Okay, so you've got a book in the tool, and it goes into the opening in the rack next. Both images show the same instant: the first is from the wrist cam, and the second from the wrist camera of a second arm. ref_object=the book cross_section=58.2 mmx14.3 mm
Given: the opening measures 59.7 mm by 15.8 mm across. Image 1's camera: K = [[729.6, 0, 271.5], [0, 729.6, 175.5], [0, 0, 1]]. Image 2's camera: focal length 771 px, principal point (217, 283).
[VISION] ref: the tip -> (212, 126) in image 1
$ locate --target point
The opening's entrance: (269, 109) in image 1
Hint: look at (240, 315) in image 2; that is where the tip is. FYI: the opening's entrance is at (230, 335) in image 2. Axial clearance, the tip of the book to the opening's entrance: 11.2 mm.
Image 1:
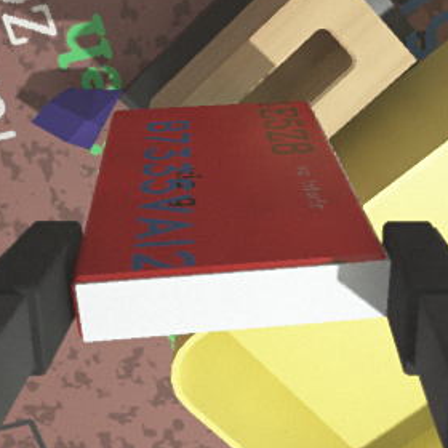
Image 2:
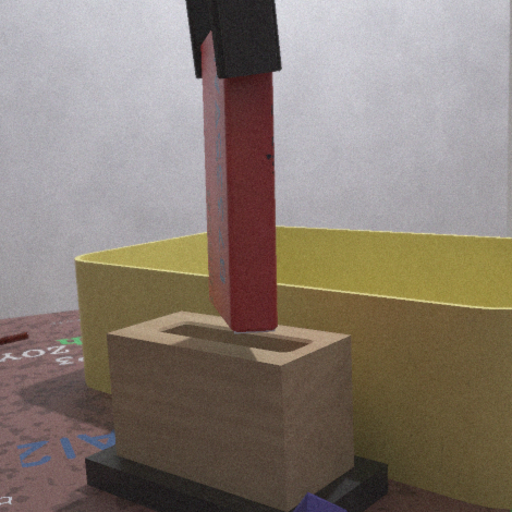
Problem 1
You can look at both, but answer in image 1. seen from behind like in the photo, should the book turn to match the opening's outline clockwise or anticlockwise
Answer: anticlockwise
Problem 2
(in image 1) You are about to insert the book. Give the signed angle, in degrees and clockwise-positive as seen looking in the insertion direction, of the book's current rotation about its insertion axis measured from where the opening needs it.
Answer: +42.0°
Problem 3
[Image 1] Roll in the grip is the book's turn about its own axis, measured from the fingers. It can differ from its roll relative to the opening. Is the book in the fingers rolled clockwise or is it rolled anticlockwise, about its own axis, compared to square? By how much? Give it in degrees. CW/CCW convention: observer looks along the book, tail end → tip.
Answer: 0.9° anticlockwise
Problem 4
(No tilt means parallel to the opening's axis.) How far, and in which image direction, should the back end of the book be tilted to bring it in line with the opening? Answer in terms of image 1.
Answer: 2.1° to the left
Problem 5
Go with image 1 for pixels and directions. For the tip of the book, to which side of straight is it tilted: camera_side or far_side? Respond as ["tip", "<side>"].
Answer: ["tip", "camera_side"]
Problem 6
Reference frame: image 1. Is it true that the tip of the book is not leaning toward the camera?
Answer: No
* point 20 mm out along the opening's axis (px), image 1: (274, 130)
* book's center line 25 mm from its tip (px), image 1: (217, 159)
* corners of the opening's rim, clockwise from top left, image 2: (156, 330), (185, 321), (313, 341), (286, 352)
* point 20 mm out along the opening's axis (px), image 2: (228, 280)
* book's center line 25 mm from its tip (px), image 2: (238, 240)
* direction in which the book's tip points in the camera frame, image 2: [0.03, 0.99, 0.14]
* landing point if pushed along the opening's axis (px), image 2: (241, 348)
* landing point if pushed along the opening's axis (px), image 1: (212, 115)
